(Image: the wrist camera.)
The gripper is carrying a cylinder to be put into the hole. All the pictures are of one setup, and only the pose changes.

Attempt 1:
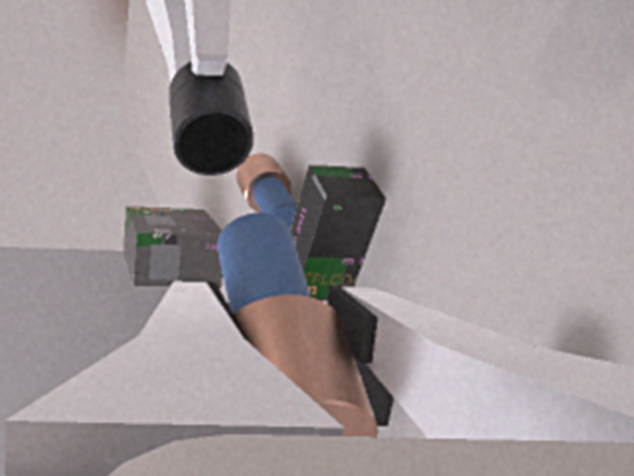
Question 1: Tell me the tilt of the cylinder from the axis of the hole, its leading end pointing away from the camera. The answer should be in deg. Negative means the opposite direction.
2

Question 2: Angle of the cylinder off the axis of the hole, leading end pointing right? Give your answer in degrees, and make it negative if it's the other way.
-2

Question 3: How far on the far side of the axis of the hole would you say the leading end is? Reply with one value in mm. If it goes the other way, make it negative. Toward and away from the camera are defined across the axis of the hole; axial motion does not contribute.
-5.6
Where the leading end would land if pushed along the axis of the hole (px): [231, 123]

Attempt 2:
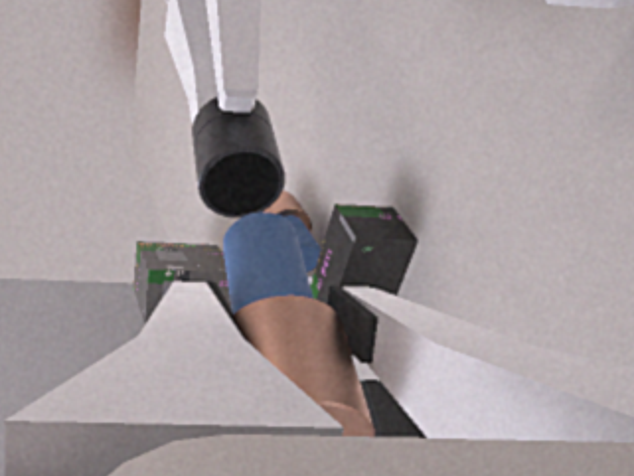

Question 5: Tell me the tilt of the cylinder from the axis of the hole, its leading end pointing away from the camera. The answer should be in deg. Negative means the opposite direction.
0

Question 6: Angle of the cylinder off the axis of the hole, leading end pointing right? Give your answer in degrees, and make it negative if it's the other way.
0

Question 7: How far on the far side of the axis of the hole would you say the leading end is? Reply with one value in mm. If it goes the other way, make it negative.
-4.7
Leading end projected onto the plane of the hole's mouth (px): [245, 169]

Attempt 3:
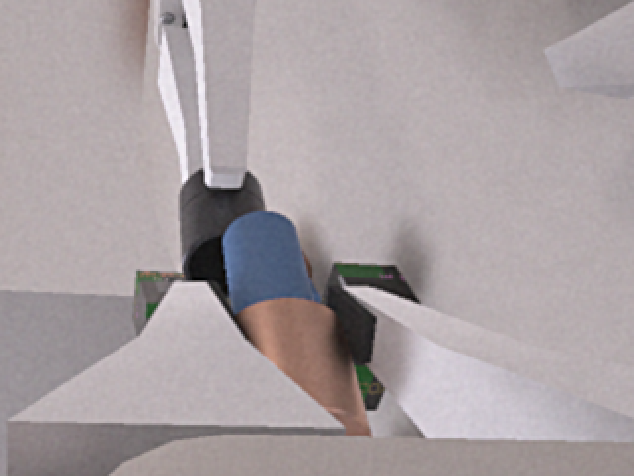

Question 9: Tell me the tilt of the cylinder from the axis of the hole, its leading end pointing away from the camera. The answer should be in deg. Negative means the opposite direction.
-2

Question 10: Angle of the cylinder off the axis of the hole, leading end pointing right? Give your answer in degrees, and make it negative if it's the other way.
0

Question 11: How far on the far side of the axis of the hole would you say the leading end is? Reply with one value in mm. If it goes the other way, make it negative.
-11.8
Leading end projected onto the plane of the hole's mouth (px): [257, 225]

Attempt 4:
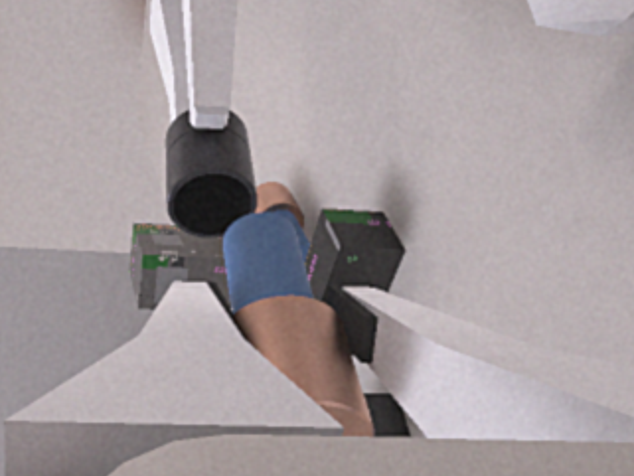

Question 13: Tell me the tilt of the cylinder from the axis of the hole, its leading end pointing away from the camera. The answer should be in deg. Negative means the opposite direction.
3

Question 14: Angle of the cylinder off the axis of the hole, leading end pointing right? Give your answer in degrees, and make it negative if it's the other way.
-2

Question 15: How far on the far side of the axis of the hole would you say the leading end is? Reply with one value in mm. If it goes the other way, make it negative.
-3.4
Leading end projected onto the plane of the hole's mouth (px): [251, 190]

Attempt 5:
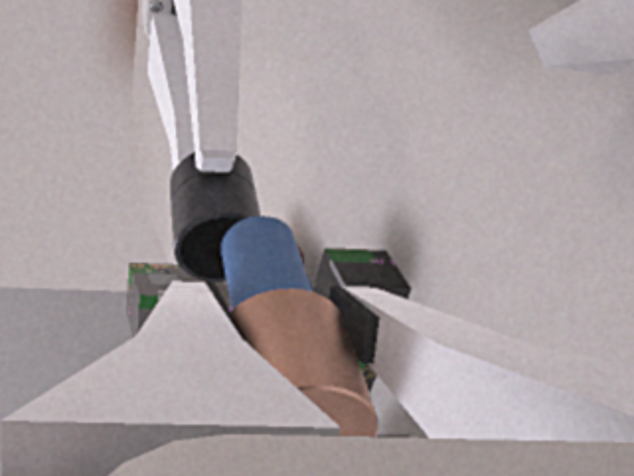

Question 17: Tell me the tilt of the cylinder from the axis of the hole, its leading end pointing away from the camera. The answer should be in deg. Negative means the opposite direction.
4

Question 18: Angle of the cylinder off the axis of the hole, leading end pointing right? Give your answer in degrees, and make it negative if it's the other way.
-1

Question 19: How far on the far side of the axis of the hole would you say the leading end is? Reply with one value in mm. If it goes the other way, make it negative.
-7.1
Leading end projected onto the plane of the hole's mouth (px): [253, 222]

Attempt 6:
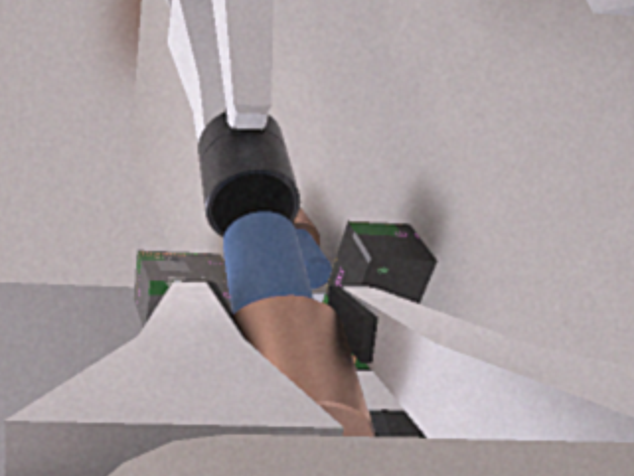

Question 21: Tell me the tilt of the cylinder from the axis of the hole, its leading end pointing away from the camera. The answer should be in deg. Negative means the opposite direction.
0

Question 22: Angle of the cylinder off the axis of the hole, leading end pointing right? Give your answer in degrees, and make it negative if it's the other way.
0

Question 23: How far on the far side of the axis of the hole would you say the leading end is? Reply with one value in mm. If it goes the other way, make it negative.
0.0
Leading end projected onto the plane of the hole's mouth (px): [252, 208]

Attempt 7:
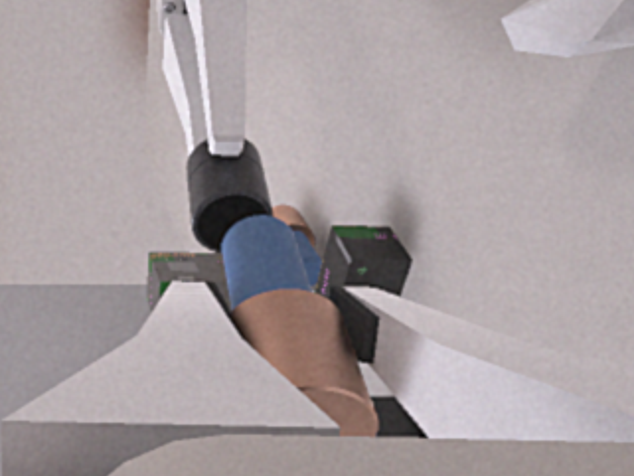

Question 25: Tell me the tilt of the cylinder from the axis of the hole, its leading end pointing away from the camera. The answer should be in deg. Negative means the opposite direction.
4

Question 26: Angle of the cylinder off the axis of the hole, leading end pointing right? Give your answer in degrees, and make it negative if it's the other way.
-1

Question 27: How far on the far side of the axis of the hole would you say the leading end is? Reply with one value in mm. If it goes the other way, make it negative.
-17.6
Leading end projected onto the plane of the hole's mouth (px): [243, 171]
